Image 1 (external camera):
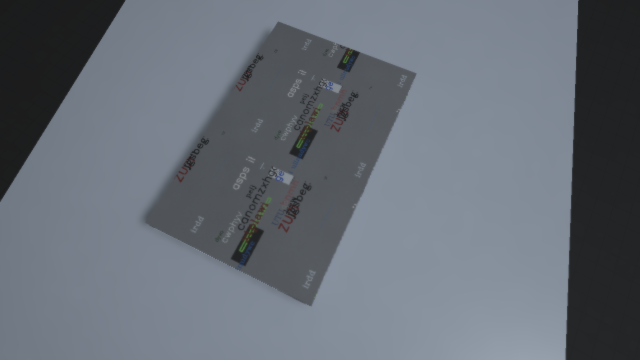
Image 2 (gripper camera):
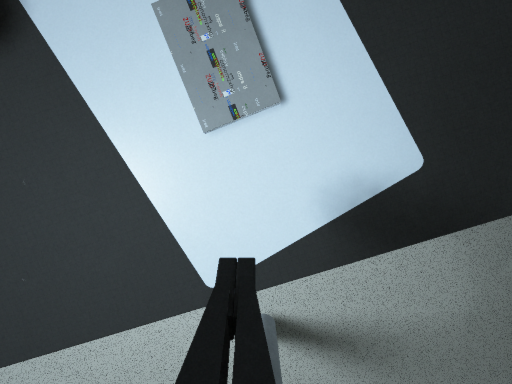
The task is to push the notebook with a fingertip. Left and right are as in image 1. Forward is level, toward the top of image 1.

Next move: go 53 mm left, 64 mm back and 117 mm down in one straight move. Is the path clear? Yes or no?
Yes
